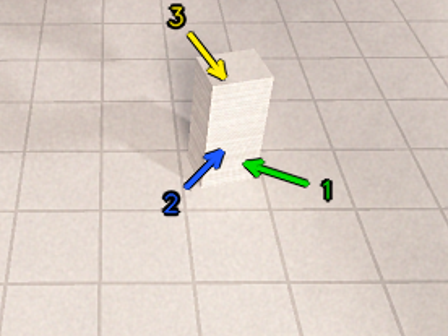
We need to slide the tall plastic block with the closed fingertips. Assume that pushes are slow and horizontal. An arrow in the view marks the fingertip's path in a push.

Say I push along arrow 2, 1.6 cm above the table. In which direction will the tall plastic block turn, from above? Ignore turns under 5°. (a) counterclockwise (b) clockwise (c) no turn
c
